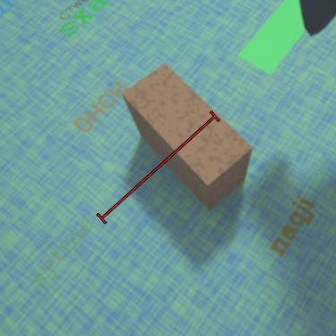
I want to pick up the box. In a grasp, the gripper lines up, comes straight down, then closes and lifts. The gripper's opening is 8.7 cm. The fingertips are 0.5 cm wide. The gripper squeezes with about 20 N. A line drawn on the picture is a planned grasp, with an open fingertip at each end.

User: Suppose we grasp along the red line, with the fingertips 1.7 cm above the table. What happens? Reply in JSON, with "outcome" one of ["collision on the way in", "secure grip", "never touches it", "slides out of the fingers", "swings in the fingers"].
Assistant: {"outcome": "secure grip"}
